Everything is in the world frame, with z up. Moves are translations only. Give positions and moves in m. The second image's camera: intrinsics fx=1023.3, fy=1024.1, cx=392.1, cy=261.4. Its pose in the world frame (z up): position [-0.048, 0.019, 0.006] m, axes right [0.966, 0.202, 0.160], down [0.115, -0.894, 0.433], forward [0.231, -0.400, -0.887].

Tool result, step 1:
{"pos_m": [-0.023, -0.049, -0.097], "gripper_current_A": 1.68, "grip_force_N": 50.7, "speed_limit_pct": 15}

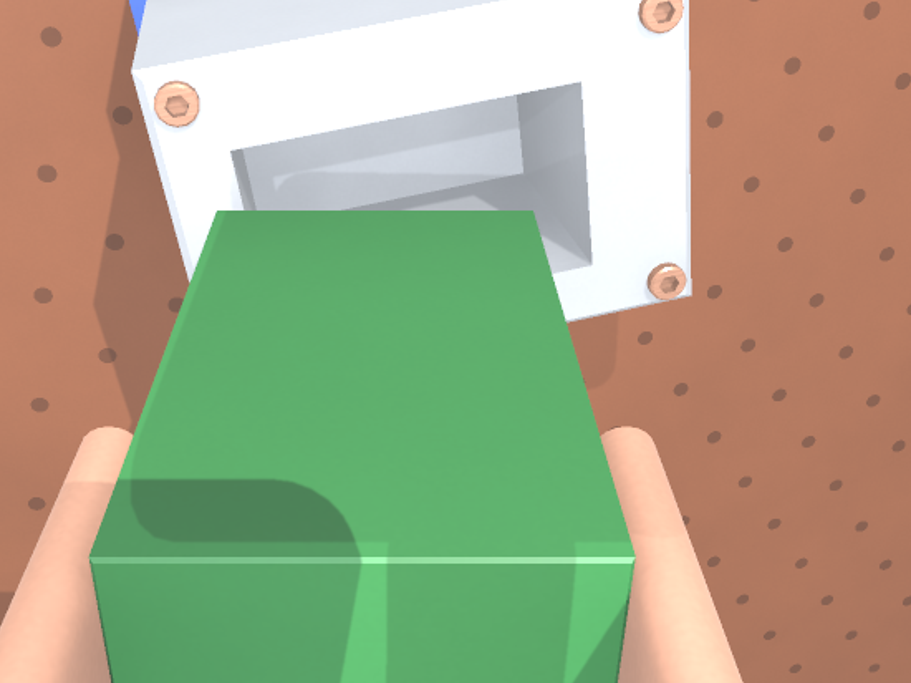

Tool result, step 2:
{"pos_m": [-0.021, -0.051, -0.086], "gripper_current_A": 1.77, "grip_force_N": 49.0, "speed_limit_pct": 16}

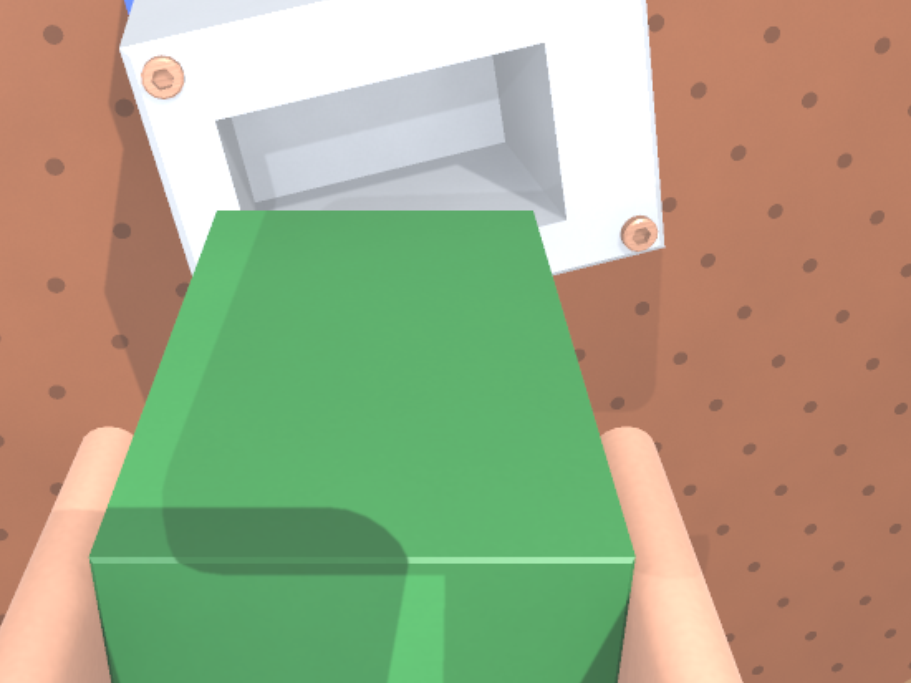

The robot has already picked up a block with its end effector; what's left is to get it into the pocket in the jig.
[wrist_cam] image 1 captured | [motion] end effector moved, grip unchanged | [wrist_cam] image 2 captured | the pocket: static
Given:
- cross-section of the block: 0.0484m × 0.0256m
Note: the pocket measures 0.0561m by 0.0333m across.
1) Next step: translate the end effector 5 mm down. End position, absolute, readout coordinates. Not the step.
[-0.021, -0.051, -0.091]
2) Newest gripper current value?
1.77 A
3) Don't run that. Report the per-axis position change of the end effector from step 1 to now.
[0.002, -0.002, 0.011]
